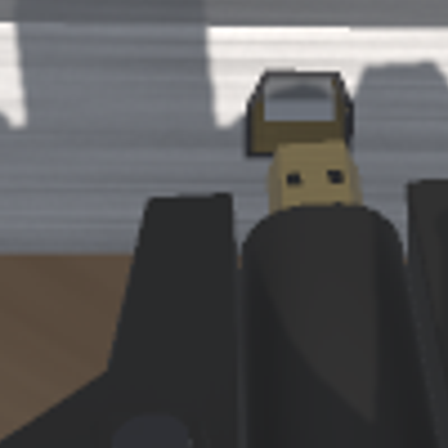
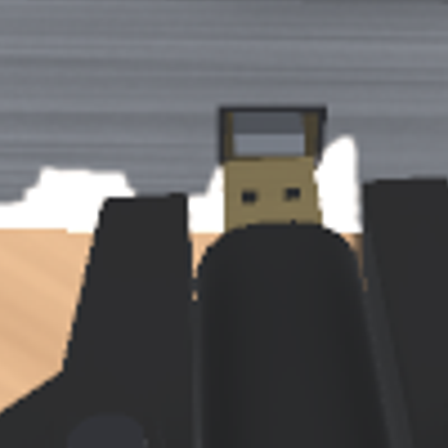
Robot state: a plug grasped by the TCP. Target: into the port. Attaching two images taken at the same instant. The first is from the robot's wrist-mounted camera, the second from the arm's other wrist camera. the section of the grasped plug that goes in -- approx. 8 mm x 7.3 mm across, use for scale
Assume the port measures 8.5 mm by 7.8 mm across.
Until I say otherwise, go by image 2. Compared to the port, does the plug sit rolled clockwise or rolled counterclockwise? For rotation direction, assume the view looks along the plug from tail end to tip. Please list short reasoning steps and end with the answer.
Across its tip, its midline runs from (223, 197) to (314, 191)
Matched to the port, that would run from (223, 193) to (314, 194)
So it's rolled about 5° counterclockwise
Final answer: counterclockwise

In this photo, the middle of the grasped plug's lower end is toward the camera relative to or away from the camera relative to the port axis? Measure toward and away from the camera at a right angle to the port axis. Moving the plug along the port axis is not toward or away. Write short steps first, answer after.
Image 2: tip at (268, 194), port at (270, 149)
Image 1: tip at (312, 177), port at (299, 115)
Let g be the gap along the axis, d the offset away from image 2's camera, and s the offset to the right in image 2
s ≈ -0.6 mm
In image 2 it looks 3.8 mm out along the axis: 0.53 g + 0.85 d = 3.8
In image 1 it looks 5.4 mm out along the axis: 0.51 g - 0.86 d + 0.01 s = 5.4
Solving: g = 8.8 mm, d = -1.0 mm
Final answer: toward
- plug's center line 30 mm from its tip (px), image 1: (338, 415)
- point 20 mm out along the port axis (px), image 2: (285, 281)
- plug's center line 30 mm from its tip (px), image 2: (294, 434)
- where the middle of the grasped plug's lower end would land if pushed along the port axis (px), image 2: (263, 140)
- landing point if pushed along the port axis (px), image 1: (307, 124)
